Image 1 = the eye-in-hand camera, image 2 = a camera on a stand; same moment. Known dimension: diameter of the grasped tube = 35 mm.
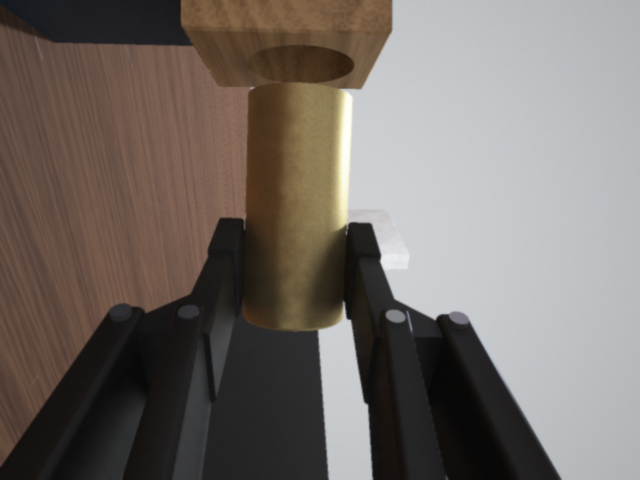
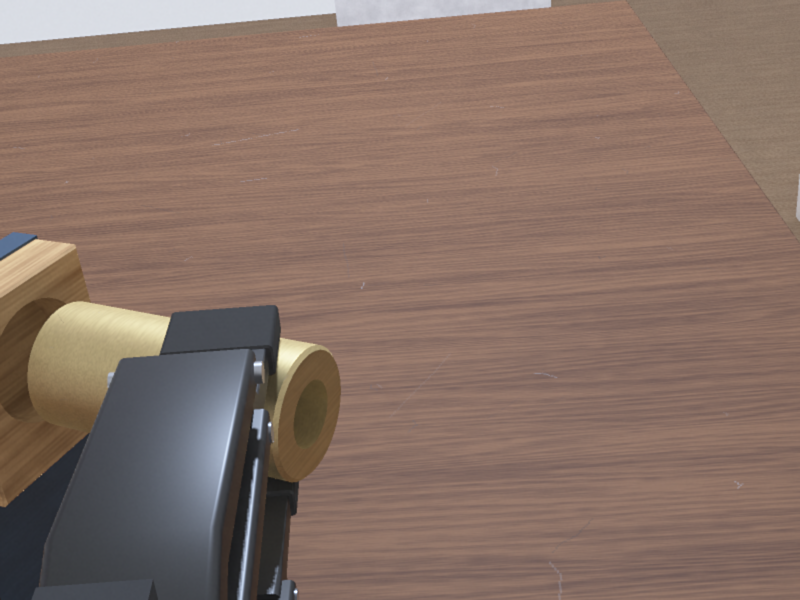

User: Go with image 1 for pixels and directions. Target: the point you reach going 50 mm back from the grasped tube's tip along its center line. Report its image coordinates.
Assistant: (295, 245)

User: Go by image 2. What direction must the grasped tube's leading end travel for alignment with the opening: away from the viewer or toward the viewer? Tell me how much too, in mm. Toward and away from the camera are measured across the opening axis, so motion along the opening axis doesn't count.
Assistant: toward, 1.2 mm

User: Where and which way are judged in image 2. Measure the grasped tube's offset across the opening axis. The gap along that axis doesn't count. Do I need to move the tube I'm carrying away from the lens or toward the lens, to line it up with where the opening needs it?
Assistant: I need to move it toward the lens.

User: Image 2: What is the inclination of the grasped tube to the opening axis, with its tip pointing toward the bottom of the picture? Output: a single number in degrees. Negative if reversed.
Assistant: -1

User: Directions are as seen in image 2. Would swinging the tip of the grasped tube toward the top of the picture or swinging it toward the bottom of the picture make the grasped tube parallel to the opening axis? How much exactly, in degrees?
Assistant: down, 1°

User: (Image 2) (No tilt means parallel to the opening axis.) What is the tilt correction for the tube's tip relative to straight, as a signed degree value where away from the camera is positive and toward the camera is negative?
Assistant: +2°

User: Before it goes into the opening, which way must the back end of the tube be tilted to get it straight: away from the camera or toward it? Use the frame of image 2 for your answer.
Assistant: The back end must be tilted 2° toward the camera.

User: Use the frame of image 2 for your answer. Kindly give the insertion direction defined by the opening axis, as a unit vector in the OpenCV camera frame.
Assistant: [-0.90, -0.12, 0.41]

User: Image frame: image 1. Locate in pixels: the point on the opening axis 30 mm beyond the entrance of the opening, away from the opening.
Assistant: (300, 157)

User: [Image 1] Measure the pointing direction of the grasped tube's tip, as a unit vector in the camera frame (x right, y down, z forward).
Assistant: [0.04, -1.00, -0.08]

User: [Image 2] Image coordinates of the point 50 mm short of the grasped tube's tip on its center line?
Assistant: (224, 395)

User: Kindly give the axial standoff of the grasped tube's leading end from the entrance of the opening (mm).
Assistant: 10.0 mm

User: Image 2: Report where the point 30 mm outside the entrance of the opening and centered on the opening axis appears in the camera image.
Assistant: (126, 376)

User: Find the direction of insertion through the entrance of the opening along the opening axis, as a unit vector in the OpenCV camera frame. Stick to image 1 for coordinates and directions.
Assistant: [0.00, -1.00, -0.06]

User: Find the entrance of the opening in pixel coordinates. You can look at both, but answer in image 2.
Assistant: (41, 360)

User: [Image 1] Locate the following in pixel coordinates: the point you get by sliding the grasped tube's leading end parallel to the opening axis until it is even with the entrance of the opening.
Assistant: (300, 68)

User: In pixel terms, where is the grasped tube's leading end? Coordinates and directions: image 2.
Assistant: (72, 363)

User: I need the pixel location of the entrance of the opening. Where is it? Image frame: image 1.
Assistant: (300, 66)

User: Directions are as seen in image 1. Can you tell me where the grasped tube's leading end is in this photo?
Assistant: (300, 98)

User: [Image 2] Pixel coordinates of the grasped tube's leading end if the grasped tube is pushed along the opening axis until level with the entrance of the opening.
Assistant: (45, 358)

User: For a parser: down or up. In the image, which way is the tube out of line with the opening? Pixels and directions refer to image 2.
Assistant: up

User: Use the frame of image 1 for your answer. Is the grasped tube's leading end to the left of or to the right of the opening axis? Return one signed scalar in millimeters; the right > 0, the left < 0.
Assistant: -0.1
